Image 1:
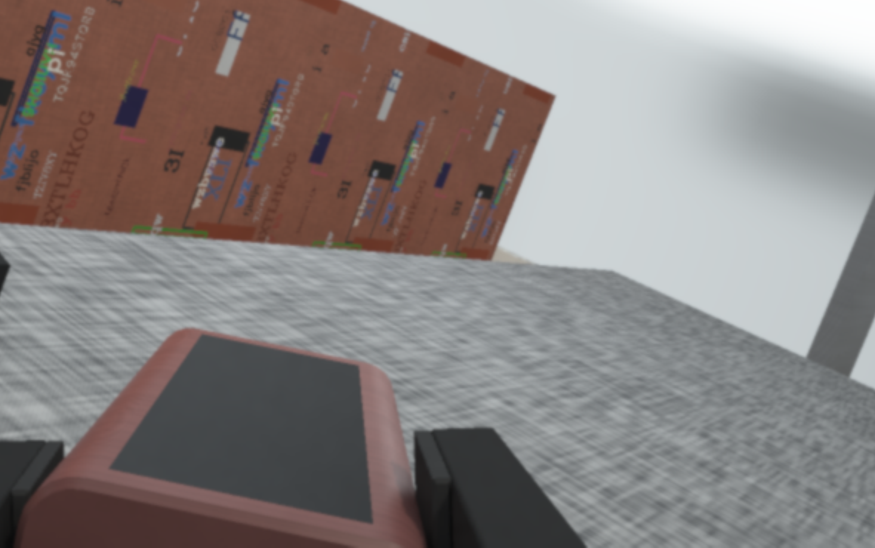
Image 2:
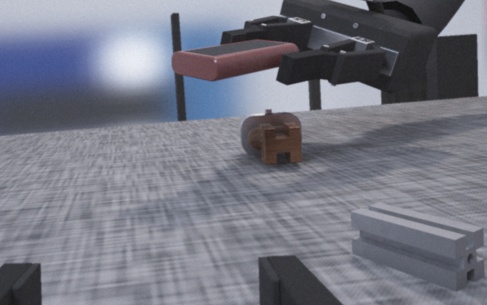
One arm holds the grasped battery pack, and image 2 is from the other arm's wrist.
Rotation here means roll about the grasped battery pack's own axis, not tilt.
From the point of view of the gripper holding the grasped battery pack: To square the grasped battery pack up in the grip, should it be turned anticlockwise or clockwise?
Anticlockwise
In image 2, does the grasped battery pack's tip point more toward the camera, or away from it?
Toward
